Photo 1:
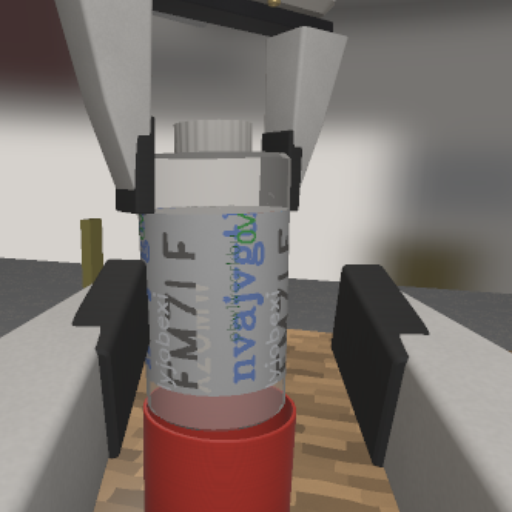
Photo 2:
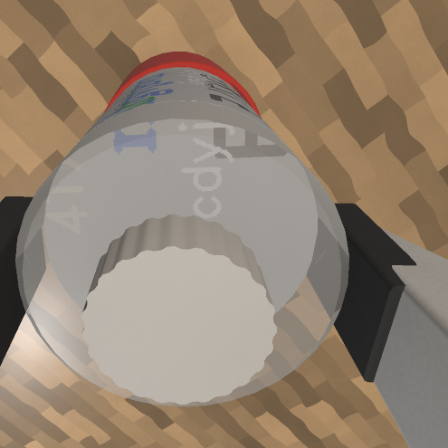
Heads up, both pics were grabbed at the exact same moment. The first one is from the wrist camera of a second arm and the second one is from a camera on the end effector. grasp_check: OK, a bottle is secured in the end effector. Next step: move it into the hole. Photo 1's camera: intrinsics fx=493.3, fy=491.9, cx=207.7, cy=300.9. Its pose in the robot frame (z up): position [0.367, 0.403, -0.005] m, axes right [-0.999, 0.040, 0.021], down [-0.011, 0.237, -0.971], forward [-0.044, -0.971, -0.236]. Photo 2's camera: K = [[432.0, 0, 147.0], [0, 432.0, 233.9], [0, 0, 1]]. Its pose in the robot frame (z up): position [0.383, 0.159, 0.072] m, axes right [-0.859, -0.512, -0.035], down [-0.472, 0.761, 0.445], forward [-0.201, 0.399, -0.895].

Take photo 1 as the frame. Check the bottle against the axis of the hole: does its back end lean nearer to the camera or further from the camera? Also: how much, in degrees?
0°

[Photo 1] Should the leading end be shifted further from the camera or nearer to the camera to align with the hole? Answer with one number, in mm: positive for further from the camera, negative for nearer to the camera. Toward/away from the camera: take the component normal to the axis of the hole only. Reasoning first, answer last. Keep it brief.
Photo 1: leading end at [216, 400], hole at [219, 403]
Photo 2: leading end at [178, 148], hole at [180, 151]
Let g be the gap along the axis, d the offset away from photo 1's camera, and s the offset to the right in photo 1
s ≈ -1.6 mm
In photo 1 it looks 1.4 mm out along the axis: 0.9 g + 0.43 d = 1.4
In photo 2 it looks -1.3 mm out along the axis: 0.27 g - 0.7 d + 0.66 s = -1.3
Solving: g = 1.2 mm, d = 0.8 mm
So: -0.8

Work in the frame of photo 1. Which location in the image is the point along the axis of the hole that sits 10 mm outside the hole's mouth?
[220, 382]

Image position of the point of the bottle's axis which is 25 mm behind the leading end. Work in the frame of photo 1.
[215, 347]

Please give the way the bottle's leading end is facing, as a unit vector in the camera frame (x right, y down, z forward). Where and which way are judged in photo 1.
[0.01, 0.97, 0.24]

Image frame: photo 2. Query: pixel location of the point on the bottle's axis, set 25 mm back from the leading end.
[178, 165]

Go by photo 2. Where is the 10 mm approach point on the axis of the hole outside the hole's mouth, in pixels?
[181, 158]

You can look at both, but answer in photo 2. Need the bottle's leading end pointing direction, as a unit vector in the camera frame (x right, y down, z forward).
[0.07, -0.43, 0.90]

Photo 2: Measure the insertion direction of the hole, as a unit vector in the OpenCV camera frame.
[0.03, -0.45, 0.89]

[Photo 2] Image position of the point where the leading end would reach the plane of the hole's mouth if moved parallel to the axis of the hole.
[178, 147]

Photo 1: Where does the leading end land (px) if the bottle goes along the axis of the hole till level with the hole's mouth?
[216, 402]

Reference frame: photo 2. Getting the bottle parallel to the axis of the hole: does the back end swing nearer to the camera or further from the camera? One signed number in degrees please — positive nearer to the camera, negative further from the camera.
-1

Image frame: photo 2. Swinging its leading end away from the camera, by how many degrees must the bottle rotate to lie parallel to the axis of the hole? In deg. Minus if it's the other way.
-1
